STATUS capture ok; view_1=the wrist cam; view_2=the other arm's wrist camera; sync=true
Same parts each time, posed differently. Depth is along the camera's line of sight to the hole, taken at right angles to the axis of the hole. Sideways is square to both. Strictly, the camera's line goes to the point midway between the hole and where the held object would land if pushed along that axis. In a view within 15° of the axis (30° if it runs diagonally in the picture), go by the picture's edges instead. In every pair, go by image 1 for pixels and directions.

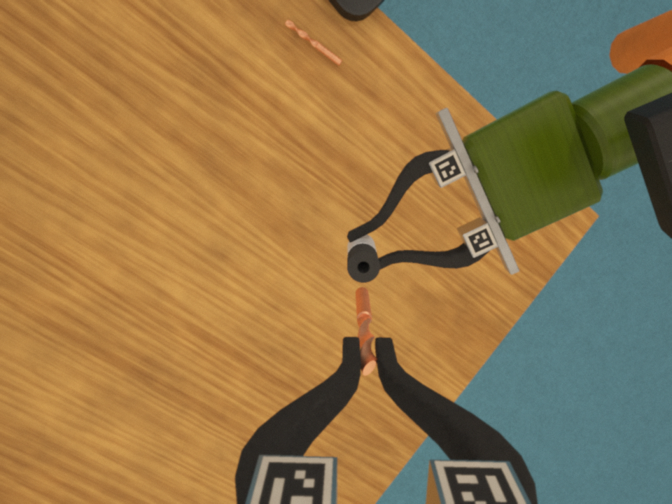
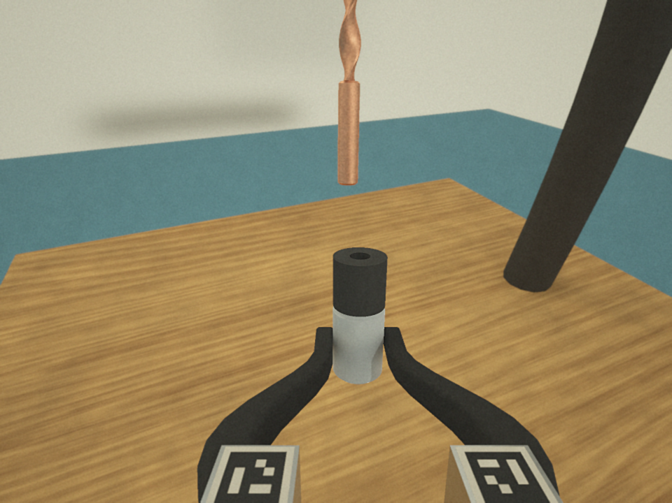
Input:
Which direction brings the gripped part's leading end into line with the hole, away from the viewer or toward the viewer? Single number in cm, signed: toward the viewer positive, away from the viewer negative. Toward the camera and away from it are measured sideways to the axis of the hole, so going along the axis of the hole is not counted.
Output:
0.58

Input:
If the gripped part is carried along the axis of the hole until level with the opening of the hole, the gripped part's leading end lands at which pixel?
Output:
x=360, y=277

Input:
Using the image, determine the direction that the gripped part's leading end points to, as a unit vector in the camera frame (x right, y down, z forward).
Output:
[0.03, -0.27, 0.96]

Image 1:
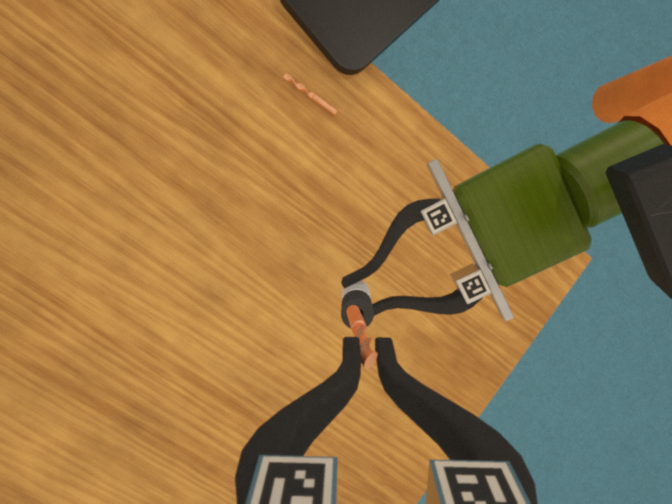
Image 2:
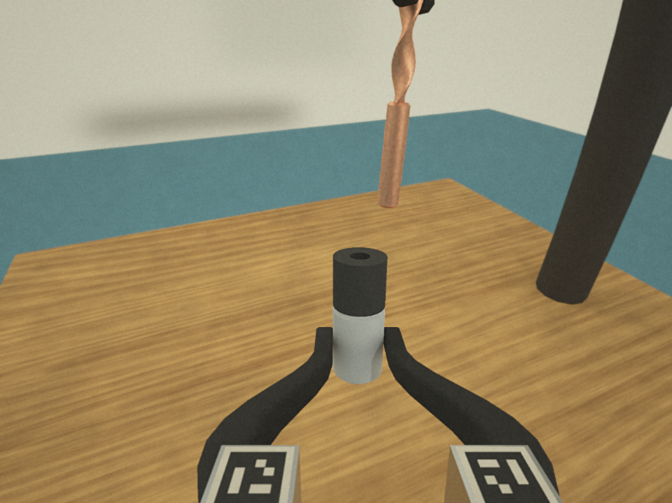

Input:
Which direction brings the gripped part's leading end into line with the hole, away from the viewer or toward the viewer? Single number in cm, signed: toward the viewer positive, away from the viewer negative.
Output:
-0.85

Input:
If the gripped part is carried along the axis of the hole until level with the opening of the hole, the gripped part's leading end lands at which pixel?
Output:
x=352, y=300

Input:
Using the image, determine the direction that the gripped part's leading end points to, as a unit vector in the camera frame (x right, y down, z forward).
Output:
[-0.04, -0.09, 1.00]

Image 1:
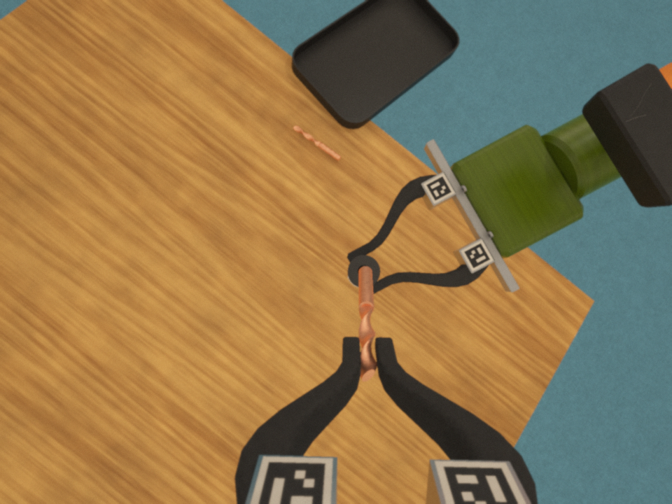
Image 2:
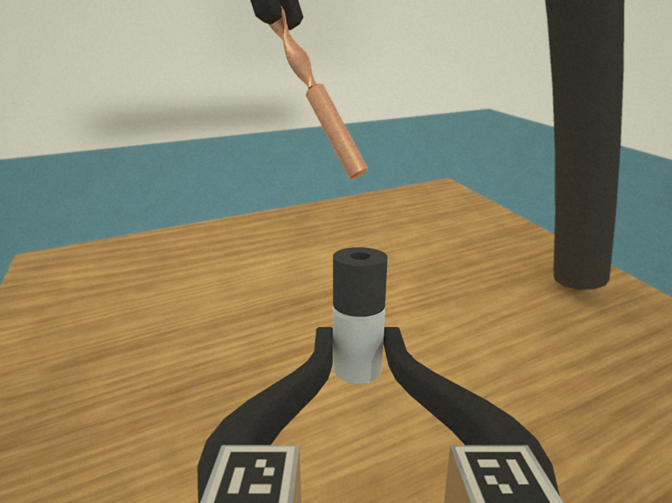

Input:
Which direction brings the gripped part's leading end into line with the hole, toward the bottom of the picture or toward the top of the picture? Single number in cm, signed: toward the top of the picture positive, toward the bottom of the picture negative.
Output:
0.12

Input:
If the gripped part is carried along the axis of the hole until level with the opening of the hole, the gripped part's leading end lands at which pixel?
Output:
x=363, y=273

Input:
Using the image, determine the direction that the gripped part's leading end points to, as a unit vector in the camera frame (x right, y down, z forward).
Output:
[0.05, -0.47, 0.88]

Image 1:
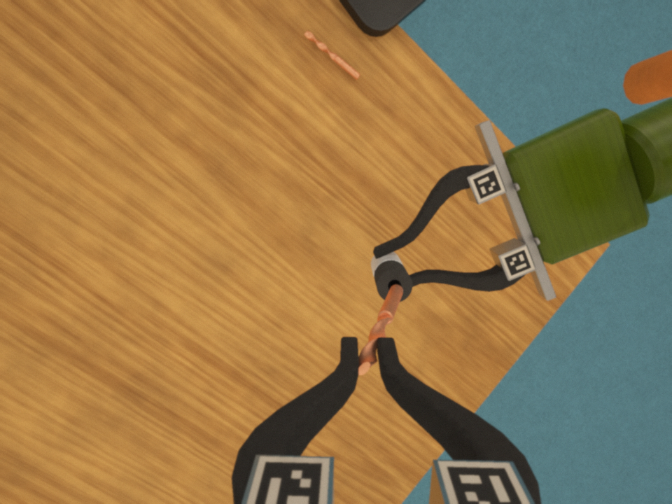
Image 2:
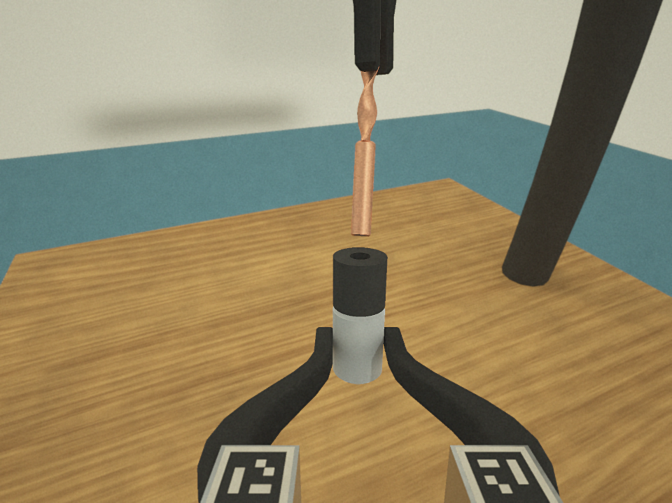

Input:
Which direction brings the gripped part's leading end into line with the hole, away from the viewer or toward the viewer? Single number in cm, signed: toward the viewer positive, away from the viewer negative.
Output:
0.00

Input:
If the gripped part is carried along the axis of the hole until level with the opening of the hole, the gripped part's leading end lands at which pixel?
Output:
x=395, y=285

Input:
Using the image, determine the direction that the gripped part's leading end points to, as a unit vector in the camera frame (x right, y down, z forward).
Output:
[0.31, -0.29, 0.91]
